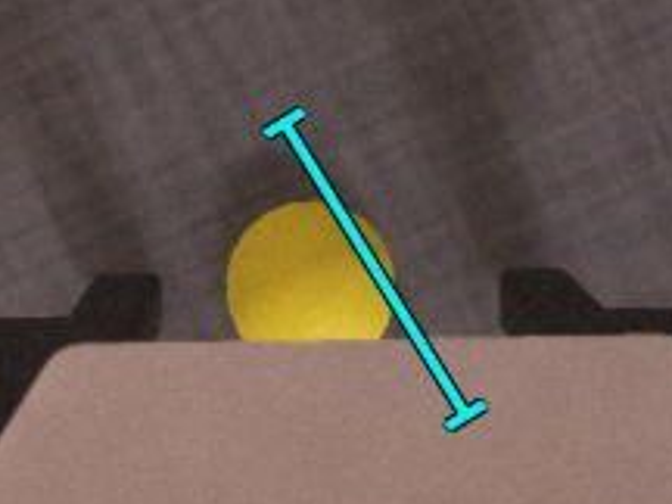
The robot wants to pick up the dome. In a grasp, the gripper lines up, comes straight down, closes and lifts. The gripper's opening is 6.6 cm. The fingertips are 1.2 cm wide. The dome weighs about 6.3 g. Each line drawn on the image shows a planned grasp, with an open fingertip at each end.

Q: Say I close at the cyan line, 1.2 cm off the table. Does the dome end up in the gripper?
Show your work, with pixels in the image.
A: Open fingertips: [284, 122] and [465, 415]
Way in: clear.
The fingers overlap it by 0.3 cm from their tips.
They meet a corner or a slope.
That's too steep for friction to hold.
Answer: No.
